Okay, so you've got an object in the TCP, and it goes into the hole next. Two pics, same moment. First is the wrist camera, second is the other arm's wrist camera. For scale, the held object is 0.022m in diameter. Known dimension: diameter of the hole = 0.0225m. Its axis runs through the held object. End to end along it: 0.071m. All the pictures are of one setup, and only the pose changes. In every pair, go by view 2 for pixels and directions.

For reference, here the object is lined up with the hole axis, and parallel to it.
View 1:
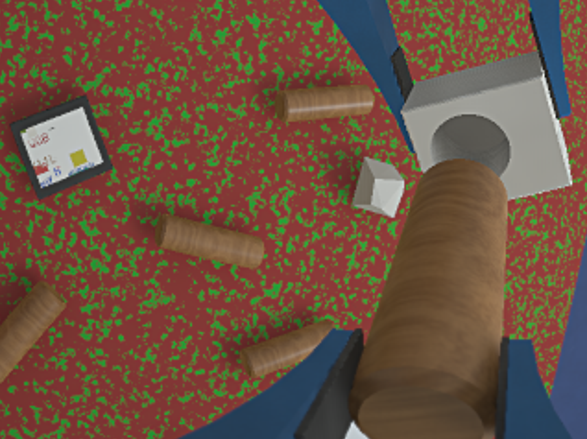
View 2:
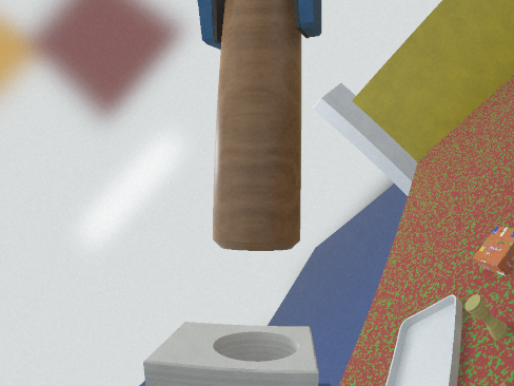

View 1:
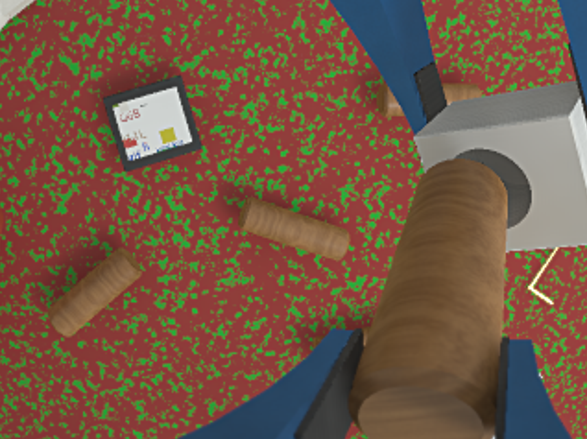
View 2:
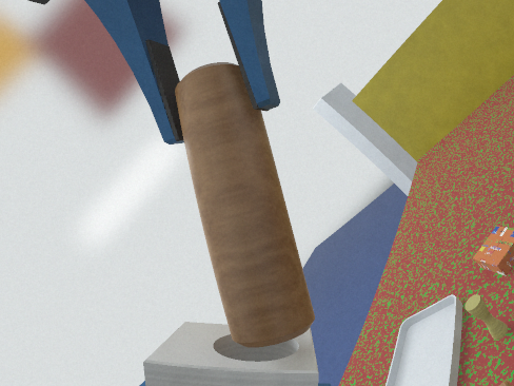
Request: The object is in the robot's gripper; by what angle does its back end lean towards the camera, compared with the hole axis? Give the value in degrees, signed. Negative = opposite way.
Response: -5

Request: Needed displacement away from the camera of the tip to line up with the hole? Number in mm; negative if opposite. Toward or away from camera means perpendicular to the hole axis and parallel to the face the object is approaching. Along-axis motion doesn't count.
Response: 1.1

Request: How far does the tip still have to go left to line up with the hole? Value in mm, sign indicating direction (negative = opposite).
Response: 5.0

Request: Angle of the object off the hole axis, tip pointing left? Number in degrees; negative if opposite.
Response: -15

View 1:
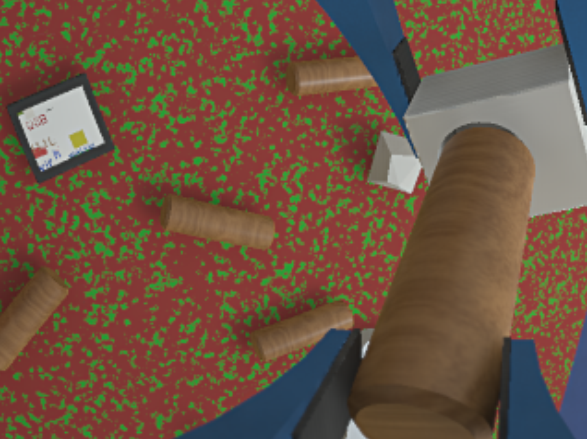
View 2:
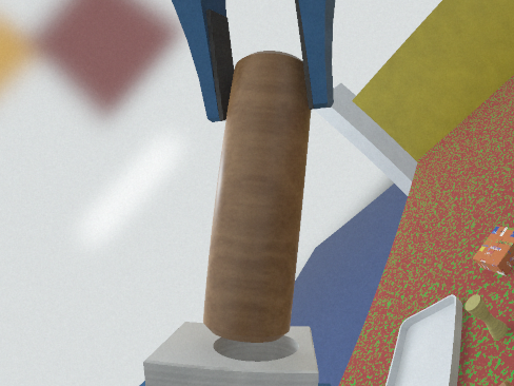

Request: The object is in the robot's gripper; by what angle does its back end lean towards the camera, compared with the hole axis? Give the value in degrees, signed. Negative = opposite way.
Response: -4

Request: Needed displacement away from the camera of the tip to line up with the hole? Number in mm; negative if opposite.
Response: 2.1

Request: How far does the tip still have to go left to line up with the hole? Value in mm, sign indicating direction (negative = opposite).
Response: -2.6

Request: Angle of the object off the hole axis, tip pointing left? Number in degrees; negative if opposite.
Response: 5

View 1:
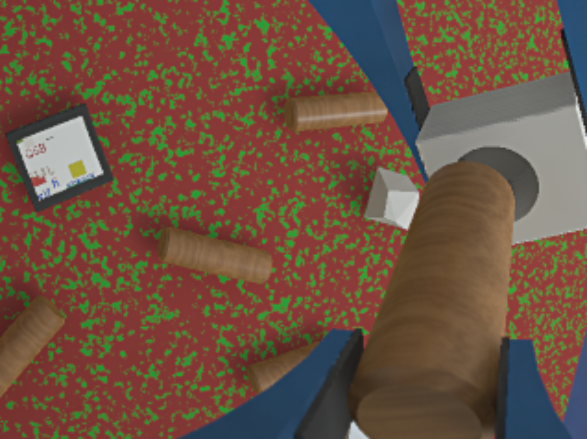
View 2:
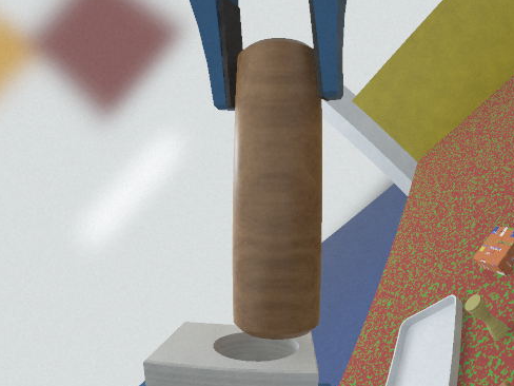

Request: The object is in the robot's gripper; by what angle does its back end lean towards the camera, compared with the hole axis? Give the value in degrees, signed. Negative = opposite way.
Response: 1

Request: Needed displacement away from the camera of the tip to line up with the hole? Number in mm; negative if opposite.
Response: 1.4

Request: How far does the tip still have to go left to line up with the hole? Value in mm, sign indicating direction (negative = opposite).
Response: 5.3

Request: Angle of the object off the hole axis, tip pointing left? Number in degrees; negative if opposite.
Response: 0

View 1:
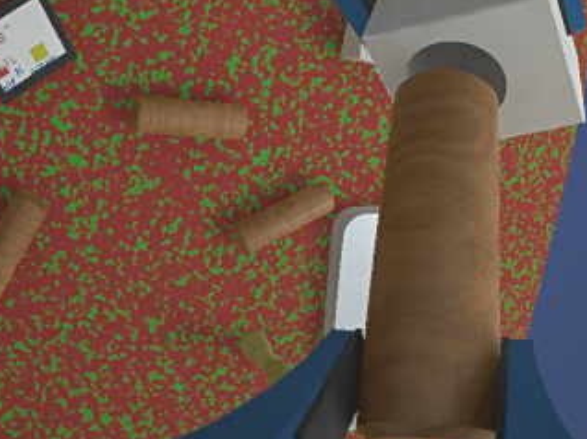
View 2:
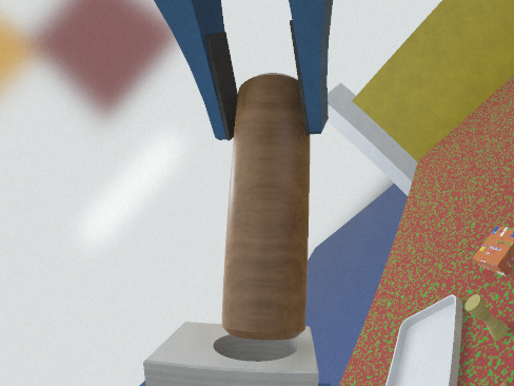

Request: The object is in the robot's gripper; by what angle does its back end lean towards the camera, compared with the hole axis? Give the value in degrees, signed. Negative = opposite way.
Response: -11

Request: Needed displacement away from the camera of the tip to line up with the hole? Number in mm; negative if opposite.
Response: -0.8

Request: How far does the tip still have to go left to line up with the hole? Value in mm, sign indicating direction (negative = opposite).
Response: 1.9

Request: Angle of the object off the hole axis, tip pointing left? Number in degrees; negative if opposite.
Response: 2
